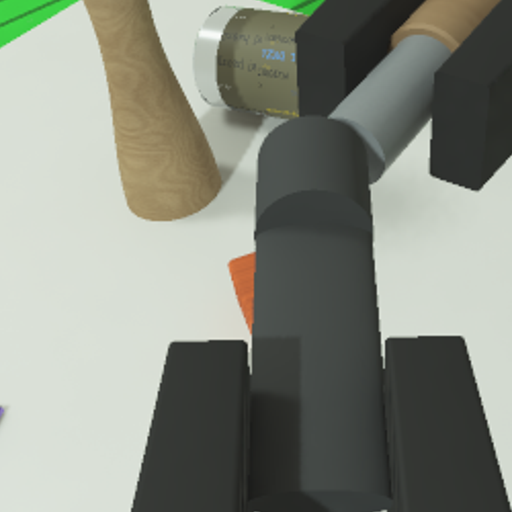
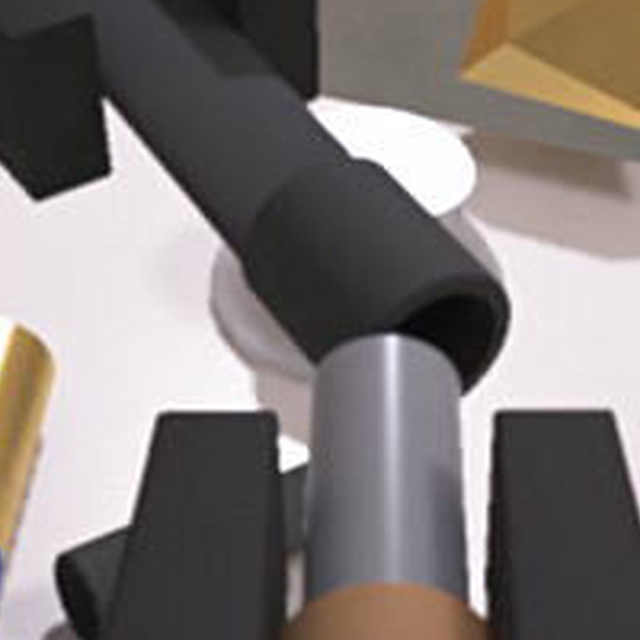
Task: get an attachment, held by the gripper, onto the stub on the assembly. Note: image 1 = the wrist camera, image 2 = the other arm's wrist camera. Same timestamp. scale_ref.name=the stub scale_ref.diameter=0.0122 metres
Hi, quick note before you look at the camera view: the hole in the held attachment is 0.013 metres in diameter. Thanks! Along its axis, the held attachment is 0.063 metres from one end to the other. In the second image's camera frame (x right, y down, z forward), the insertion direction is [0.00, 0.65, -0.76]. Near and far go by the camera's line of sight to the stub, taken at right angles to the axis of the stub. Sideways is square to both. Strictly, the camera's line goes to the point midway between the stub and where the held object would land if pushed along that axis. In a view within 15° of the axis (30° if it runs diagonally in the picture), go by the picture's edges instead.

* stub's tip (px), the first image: [349, 152]
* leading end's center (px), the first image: [312, 160]
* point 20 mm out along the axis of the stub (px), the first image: [279, 229]
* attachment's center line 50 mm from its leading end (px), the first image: [317, 411]
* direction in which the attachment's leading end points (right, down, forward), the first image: [0.01, -0.66, 0.75]
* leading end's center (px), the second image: [432, 355]
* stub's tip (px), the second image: [385, 391]
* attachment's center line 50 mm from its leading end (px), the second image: [162, 54]
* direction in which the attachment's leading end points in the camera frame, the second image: [0.53, 0.59, -0.61]
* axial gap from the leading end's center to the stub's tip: 4.4 mm
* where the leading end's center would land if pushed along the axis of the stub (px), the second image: [433, 392]
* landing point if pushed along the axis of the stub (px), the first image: [327, 145]

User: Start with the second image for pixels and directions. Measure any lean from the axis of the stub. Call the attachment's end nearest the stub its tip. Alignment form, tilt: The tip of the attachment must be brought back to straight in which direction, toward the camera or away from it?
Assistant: The tip must be brought back 4° toward the camera.

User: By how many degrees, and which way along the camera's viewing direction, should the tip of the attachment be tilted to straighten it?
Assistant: 4° toward the camera

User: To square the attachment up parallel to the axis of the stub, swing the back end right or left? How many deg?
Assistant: right, 32°

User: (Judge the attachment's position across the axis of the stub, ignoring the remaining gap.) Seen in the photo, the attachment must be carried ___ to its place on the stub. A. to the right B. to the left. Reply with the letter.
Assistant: B

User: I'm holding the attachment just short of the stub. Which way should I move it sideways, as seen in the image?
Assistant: Left.

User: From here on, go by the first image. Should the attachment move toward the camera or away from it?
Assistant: toward

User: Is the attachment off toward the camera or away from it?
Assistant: away
